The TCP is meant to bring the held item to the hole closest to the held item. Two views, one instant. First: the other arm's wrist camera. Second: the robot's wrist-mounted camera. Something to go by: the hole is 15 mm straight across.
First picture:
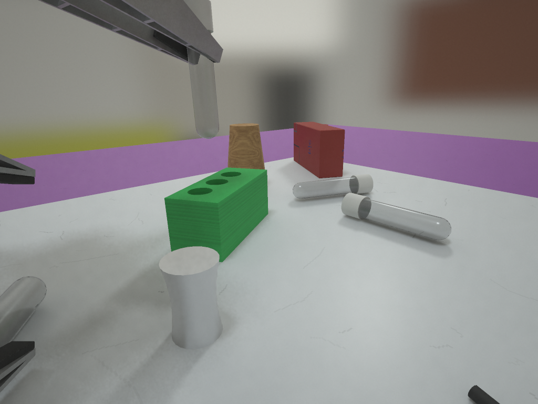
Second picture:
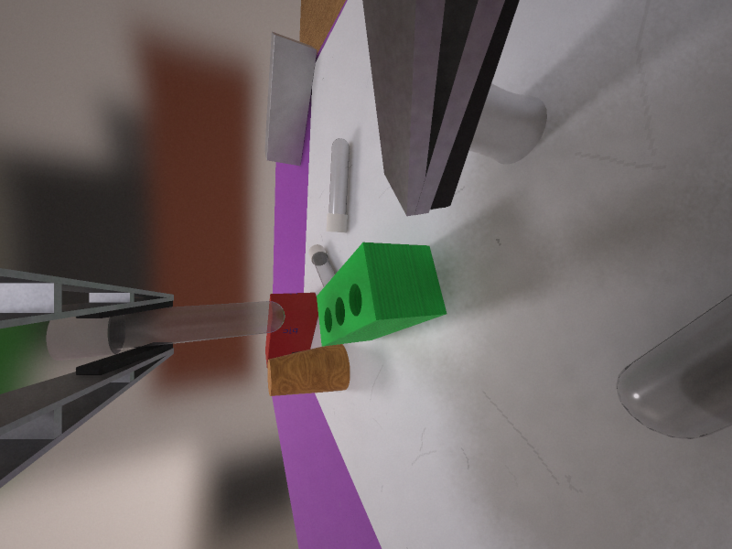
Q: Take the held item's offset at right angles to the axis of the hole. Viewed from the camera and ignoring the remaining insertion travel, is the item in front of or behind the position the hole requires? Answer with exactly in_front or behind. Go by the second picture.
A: in_front
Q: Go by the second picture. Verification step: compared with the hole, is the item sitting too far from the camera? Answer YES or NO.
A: NO
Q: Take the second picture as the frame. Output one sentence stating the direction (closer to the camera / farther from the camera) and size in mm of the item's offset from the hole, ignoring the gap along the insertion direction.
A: The item is 4 mm closer to the camera.
